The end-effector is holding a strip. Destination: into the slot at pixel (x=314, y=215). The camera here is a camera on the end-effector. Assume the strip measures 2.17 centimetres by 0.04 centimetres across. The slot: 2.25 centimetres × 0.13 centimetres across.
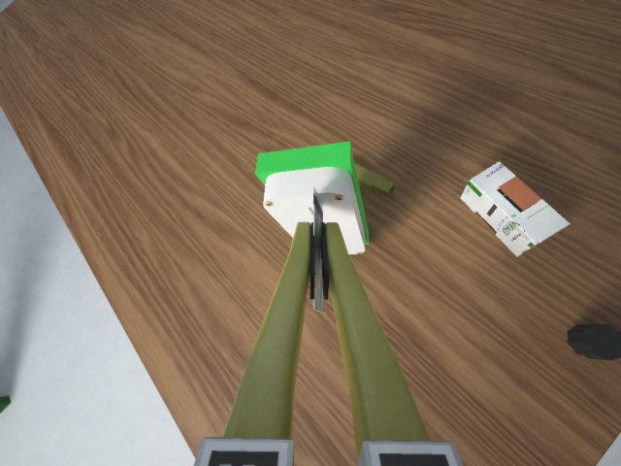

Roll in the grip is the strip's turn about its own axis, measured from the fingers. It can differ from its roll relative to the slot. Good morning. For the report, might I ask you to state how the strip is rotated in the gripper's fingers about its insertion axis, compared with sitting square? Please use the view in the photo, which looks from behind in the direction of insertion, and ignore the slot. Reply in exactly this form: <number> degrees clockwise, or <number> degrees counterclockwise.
14 degrees counterclockwise

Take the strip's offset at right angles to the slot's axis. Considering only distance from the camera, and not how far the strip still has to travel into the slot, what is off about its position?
It is too close to the camera

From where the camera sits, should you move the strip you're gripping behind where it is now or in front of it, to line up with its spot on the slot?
Behind

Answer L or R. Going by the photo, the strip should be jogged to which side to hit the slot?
L

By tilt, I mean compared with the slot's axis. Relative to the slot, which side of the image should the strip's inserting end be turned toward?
Right

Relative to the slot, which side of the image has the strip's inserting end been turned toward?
Left

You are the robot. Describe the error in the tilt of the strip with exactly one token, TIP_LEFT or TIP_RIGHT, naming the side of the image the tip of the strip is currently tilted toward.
TIP_LEFT
